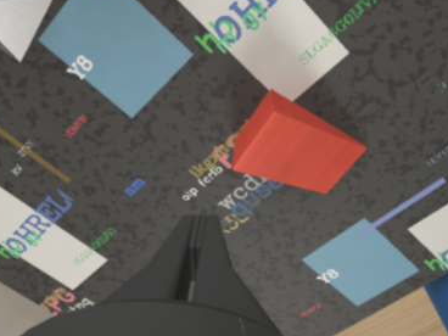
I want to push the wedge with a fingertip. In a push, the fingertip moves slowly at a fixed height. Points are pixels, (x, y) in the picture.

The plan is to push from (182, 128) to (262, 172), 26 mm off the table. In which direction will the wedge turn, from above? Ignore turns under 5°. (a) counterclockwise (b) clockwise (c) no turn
a
